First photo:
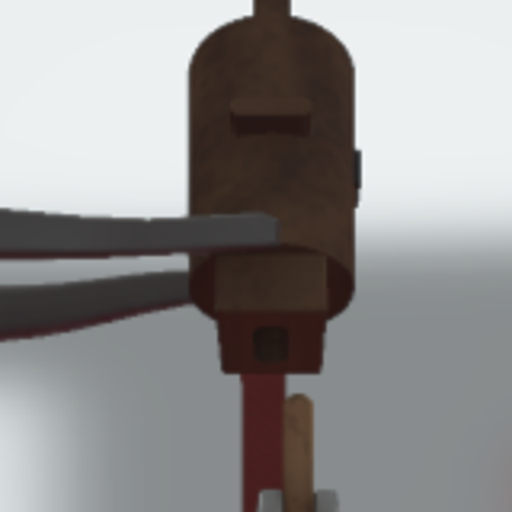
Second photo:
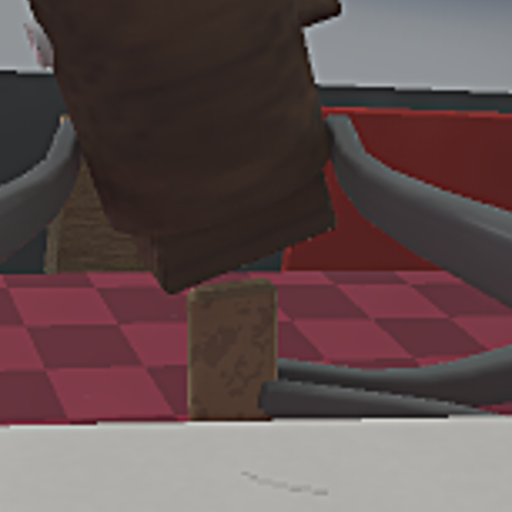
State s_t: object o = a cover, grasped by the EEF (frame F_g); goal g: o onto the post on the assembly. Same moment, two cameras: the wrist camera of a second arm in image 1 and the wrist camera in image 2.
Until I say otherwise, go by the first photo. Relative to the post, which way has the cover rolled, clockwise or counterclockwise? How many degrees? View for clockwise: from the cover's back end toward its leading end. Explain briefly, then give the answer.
Across its leading end, its midline runs from [218, 345] to [324, 345]
Matched to the post, that would run from [218, 345] to [324, 344]
So it's rolled about 1° counterclockwise
So: 1 deg counterclockwise
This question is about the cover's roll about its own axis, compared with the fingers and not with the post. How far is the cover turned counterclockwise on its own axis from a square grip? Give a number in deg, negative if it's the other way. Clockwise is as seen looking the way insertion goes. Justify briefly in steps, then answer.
Across its leading end, its midline runs from [218, 345] to [324, 345]
Square in the fingers, that would run from [221, 351] to [322, 338]
So it's rolled about 18° counterclockwise
So: +18
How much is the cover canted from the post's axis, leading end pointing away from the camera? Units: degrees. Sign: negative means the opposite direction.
-15
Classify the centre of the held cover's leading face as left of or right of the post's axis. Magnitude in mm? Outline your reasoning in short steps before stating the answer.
Leading end at [271, 345], post at [298, 397]
Gap along the axis ≈ 7.5 mm
Pushed straight on, it lands at [271, 398]
Its miss has a component of 26.5 px left
Scale that way ≈ 7.13 px/mm
Offset = 26.5 / 7.13 = 3.7 mm
So: 3.7 mm left
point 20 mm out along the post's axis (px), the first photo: [297, 257]
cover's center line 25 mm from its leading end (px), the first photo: [271, 190]
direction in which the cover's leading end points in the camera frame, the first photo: [0.01, 0.92, -0.38]
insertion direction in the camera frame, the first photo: [0.00, 0.99, -0.13]
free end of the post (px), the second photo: [231, 284]
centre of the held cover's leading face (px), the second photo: [235, 240]
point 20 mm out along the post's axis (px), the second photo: [230, 138]
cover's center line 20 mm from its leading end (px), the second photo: [194, 98]
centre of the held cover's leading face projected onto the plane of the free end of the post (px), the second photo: [236, 296]
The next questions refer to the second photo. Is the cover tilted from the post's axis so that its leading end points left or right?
right
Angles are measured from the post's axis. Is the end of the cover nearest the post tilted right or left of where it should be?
right
